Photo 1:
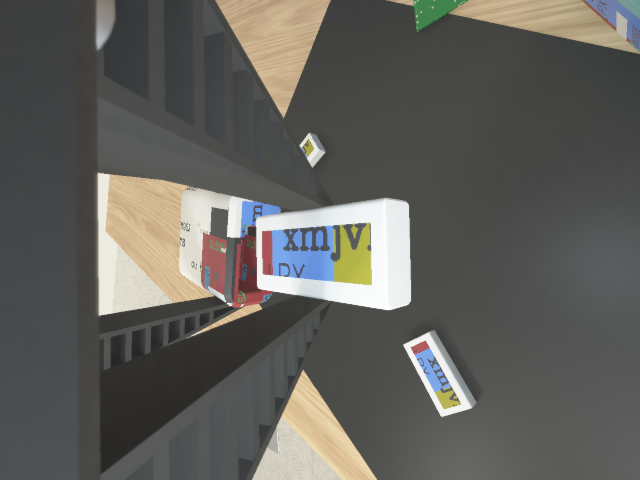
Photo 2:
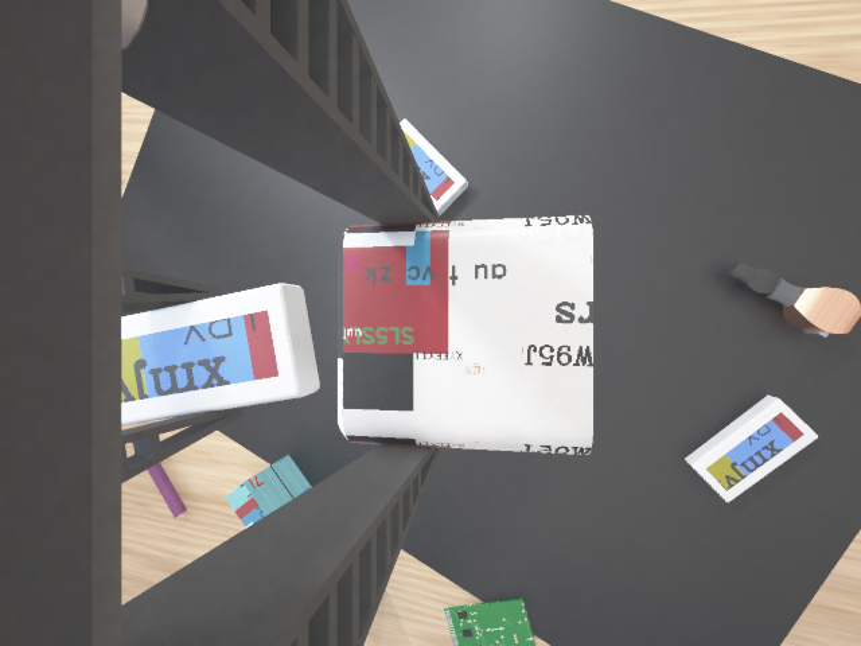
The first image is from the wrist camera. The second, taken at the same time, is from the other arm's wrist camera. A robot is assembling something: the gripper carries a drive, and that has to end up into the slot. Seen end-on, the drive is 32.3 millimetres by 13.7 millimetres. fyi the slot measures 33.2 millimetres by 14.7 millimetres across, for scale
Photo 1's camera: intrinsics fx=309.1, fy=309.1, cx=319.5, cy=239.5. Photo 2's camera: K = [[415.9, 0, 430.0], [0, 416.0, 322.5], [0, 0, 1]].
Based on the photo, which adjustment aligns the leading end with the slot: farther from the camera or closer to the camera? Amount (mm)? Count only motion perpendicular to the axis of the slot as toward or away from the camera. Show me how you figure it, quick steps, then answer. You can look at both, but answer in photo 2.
Photo 2: leading end at (301, 338), slot at (353, 314)
Photo 1: leading end at (268, 252), slot at (254, 260)
Let g be the gap along the axis, d the offset away from photo 2's camera, and s the offset downward in photo 2
s ≈ 6.9 mm
In photo 2 it looks 14.6 mm out along the axis: 0.94 g - 0.35 d + 0.01 s = 14.6
In photo 1 it looks 4.7 mm out along the axis: 0.56 g + 0.77 d - 0.31 s = 4.7
Solving: g = 14.8 mm, d = -1.9 mm
=> Farther, 1.9 mm

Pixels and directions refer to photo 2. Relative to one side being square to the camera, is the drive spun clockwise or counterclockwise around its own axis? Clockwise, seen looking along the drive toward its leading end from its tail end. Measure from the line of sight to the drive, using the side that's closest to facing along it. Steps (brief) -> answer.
Across its leading end, its midline runs from (292, 286) to (311, 391)
Square to the camera, that would run from (291, 285) to (312, 391)
So it's rolled about 2° counterclockwise
=> Counterclockwise

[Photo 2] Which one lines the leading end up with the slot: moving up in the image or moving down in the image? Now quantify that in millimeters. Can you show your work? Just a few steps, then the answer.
Leading end at (301, 338), slot at (353, 314)
Gap along the axis ≈ 14.8 mm
Pushed straight in, it lands at (350, 339)
Its miss has a component of 24.1 px down in the image
Scale that way ≈ 3.51 px/mm
Offset = 24.1 / 3.51 = 6.9 mm
=> Up, 6.9 mm

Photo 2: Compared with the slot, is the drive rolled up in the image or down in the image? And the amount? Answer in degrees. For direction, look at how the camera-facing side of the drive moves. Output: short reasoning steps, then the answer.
Across its leading end, its midline runs from (292, 286) to (311, 391)
Matched to the slot, that would run from (293, 286) to (310, 391)
So it's rolled about 1° down in the image
=> Down, 1°

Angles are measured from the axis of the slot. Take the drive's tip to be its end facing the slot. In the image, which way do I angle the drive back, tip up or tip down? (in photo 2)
Tip down

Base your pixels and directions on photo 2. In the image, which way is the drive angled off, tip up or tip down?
Tip up

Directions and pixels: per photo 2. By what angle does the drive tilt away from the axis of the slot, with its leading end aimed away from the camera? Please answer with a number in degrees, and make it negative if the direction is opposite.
0
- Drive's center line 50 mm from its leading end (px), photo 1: (353, 252)
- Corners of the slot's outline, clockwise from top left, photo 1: (243, 226), (269, 227), (264, 290), (238, 294)
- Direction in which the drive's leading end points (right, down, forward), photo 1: [-0.69, 0.02, 0.72]
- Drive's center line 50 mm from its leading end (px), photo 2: (154, 366)
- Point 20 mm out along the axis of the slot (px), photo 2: (288, 315)
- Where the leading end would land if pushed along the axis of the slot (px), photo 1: (251, 246)
